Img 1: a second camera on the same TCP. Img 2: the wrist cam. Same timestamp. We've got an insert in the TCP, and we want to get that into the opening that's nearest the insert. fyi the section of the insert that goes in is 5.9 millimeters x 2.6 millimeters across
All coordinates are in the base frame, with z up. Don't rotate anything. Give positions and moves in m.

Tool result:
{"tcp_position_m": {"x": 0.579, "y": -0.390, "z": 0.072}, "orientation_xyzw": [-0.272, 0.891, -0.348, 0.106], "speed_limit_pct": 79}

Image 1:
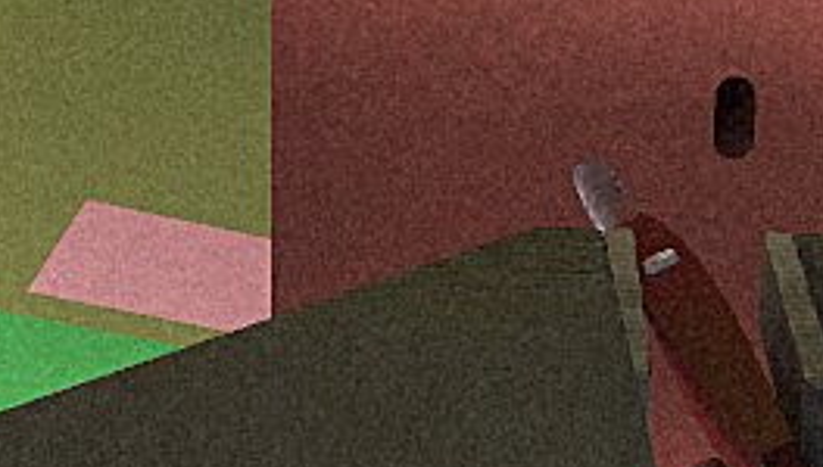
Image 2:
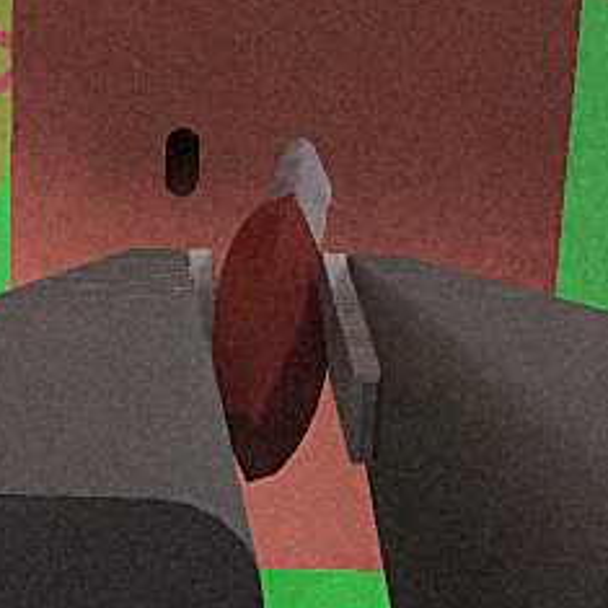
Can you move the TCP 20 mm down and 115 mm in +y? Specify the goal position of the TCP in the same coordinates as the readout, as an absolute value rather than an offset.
{"x": 0.579, "y": -0.275, "z": 0.052}
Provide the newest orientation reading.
[-0.272, 0.891, -0.348, 0.106]
